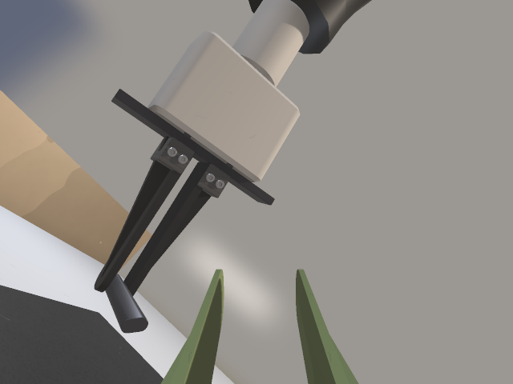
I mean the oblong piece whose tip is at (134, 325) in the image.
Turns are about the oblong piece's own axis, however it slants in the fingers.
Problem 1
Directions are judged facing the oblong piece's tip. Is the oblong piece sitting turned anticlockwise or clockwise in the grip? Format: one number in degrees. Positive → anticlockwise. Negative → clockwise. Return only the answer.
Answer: 28
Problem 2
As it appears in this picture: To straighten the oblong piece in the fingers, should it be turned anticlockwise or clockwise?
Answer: Clockwise
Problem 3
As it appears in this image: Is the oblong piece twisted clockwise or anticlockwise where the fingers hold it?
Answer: Anticlockwise
